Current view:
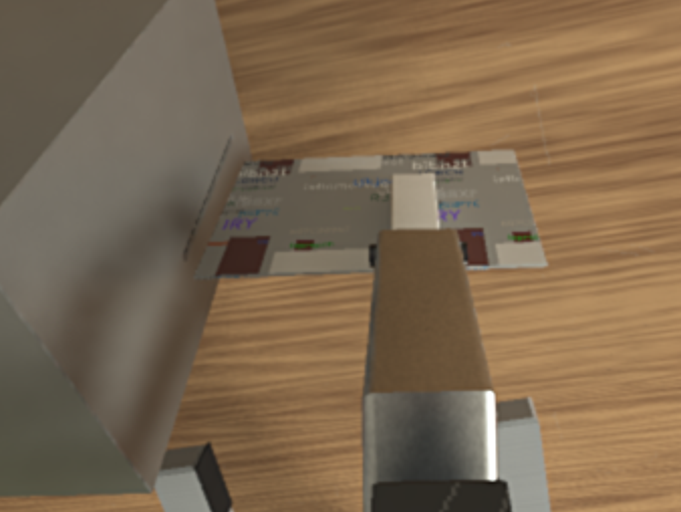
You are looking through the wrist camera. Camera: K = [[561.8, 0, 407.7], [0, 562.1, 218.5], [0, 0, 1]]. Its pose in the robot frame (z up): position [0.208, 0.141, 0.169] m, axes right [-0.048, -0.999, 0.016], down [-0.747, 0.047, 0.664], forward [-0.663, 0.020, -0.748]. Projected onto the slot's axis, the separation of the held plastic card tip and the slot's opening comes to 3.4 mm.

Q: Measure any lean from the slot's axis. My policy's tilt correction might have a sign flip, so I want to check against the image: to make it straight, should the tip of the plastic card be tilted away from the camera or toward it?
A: The tip should be tilted toward the camera.
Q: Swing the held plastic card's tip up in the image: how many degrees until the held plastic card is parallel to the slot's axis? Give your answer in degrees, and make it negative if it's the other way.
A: 1
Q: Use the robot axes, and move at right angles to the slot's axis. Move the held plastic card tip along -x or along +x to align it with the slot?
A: +x
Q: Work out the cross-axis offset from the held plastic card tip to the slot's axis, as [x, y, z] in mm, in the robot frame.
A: [4.3, -0.2, -5.1]
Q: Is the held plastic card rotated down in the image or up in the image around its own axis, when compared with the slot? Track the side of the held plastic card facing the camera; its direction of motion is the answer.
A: up
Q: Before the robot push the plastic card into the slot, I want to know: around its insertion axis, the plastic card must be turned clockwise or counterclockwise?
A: Counterclockwise
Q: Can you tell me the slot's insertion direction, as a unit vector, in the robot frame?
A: [0.04, 1.00, 0.00]
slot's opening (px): (211, 189)
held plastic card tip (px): (222, 212)
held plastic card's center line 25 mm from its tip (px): (310, 208)
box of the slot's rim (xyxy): [185, 136, 232, 256]
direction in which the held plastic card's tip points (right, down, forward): [-1.00, 0.04, 0.03]
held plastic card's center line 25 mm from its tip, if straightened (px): (311, 210)
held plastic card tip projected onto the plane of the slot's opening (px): (210, 212)
